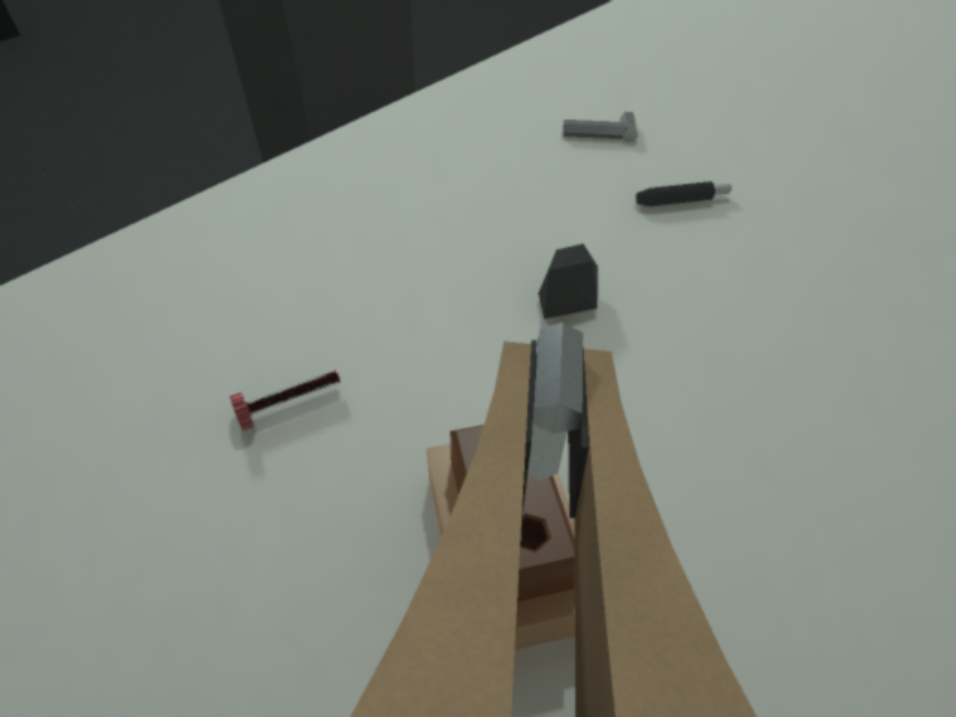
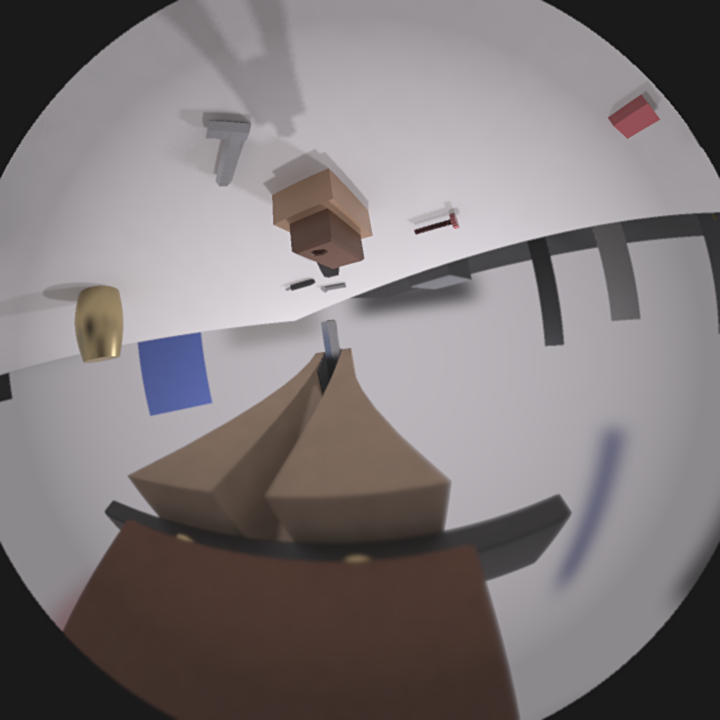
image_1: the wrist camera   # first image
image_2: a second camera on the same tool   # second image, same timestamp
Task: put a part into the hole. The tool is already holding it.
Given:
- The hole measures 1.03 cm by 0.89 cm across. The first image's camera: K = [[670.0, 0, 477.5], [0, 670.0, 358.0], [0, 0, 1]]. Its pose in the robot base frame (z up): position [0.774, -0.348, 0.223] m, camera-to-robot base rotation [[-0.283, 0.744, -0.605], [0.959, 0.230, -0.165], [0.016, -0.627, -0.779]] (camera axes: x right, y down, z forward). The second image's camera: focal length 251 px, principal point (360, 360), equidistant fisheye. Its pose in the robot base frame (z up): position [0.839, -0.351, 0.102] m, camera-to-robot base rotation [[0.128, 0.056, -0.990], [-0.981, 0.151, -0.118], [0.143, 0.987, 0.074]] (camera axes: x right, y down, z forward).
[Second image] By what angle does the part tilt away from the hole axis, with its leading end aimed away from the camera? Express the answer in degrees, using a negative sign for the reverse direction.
0

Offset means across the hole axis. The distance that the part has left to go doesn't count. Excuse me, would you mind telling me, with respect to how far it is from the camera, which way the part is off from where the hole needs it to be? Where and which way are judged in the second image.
Too near the camera

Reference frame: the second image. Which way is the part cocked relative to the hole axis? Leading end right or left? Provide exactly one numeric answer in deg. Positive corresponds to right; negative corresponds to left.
0

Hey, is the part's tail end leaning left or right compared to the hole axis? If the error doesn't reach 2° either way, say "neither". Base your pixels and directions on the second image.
neither

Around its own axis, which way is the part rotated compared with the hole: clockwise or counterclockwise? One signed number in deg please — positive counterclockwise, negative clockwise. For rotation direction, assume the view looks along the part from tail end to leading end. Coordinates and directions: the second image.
-19
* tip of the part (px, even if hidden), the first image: (540, 463)
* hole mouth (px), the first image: (530, 532)
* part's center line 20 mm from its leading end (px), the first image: (548, 415)
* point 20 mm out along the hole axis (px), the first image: (536, 499)
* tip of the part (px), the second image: (328, 320)
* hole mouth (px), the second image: (318, 252)
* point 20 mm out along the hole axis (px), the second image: (322, 283)
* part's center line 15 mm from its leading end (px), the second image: (332, 346)
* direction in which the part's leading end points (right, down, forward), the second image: [-0.14, -0.99, -0.07]
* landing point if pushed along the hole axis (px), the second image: (319, 251)
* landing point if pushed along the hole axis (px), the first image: (526, 541)

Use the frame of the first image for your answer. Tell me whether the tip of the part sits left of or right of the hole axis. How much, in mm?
0.6 mm left
